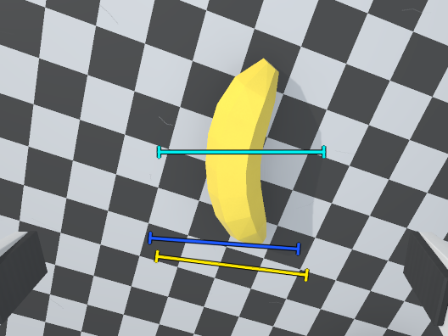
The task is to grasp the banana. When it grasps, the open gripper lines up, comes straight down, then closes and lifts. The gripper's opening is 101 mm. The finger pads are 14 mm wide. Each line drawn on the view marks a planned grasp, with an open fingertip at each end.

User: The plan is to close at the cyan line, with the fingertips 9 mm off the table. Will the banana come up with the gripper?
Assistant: Yes
